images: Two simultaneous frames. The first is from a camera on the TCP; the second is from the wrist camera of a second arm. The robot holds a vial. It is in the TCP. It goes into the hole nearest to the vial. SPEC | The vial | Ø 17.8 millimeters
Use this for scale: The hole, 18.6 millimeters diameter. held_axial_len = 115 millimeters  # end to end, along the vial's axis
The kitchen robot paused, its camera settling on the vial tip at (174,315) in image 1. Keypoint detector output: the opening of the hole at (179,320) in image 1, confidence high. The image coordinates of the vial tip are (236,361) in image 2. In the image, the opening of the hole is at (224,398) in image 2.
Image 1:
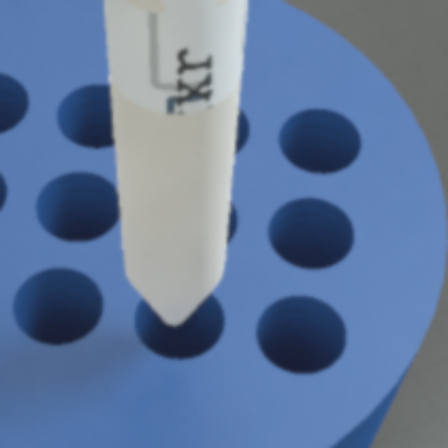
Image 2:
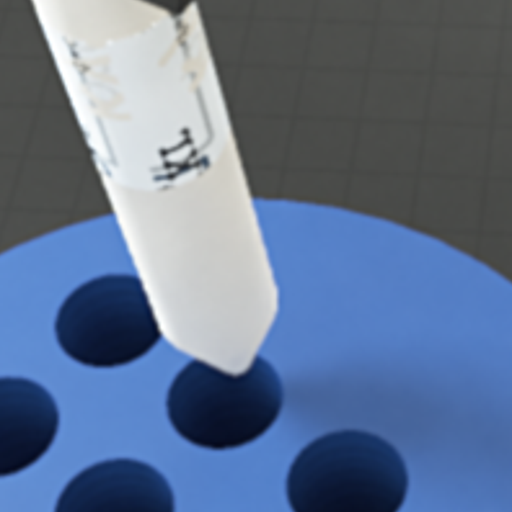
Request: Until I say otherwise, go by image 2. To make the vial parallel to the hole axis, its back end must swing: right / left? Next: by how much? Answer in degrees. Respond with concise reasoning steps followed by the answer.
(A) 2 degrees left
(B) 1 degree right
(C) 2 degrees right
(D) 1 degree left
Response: Leading end at (236,361)
50 mm back along its center line: (171,168)
If it were straight, that would be at (184,159)
The difference has a component of 14.5 px left
At about 7.55 px/mm, that's 14.5 / 7.55 = 1.9 mm
Its back end leans asin(1.9 / 50) = 2° that way, so its leading end points right
So: C
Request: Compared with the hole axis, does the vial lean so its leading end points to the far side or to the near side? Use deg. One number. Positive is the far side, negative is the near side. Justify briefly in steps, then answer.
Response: Leading end at (236,361)
50 mm back along its center line: (171,168)
If it were straight, that would be at (184,159)
The difference has a component of 5.8 px to the near side
At about 5.73 px/mm, that's 5.8 / 5.73 = 1.0 mm
Its back end leans asin(1.0 / 50) = 1° that way, so its leading end points to the far side
So: 1
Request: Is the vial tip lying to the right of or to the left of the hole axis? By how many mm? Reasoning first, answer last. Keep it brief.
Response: Leading end at (236,361), hole at (224,398)
Gap along the axis ≈ 7.0 mm
Pushed straight in, it lands at (242,385)
Its miss has a component of 20.5 px right
Scale that way ≈ 6.39 px/mm
Offset = 20.5 / 6.39 = 3.2 mm
So: 3.2 mm right
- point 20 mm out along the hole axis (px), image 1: (179,260)
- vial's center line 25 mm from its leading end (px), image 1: (174,228)
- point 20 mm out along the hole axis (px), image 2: (205,327)
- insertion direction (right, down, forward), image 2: [0.08, 0.60, 0.80]
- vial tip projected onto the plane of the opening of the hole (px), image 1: (174,334)
